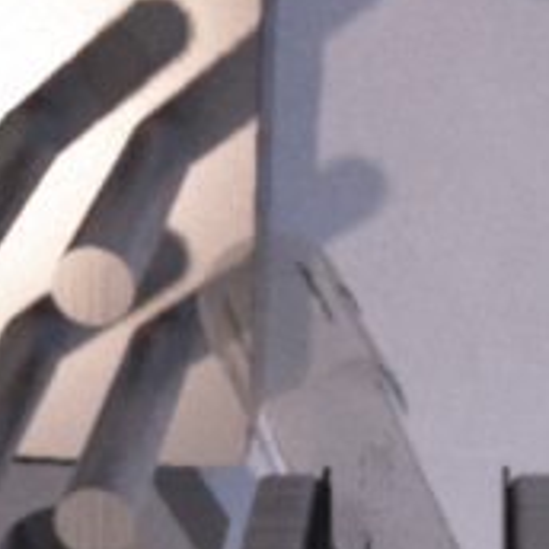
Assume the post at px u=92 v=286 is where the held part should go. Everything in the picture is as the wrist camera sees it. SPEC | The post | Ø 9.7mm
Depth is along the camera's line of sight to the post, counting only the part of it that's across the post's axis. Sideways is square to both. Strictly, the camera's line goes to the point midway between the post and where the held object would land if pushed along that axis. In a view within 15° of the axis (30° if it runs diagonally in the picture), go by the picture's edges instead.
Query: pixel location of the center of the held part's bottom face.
(269, 296)
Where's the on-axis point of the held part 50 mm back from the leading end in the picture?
(388, 533)
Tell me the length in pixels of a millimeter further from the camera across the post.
7.9
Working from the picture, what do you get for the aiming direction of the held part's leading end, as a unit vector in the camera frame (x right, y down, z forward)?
[-0.31, -0.48, 0.82]
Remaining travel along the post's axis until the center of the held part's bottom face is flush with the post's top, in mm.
7.5 mm
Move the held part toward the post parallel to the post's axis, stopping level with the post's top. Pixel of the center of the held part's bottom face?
(276, 273)
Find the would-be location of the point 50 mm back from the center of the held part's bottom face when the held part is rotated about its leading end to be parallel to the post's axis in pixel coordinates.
(214, 500)
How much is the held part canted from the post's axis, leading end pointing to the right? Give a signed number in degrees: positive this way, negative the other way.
-18.6
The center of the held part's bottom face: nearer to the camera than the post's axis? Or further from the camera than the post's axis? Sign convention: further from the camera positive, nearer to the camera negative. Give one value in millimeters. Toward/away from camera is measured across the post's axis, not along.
-9.9
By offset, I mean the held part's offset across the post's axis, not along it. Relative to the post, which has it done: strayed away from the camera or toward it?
toward
